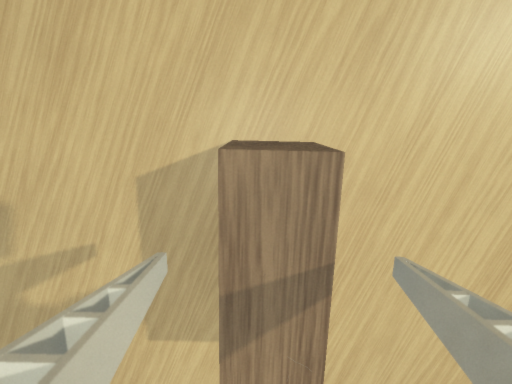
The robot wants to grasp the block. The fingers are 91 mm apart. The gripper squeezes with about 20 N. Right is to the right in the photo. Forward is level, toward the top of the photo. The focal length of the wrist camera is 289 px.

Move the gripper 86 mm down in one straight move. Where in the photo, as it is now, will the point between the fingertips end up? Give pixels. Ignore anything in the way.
[270, 205]

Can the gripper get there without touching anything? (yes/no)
no

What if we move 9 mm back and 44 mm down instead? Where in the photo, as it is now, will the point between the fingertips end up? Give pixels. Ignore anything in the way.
[273, 241]

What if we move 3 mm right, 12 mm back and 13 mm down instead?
[284, 274]
